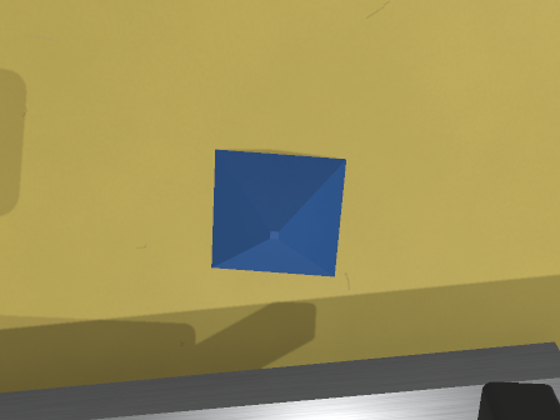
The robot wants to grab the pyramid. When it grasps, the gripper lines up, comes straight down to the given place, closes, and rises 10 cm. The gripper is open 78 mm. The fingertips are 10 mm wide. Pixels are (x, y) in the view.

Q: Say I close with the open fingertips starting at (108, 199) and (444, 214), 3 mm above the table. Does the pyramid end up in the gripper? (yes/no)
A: no
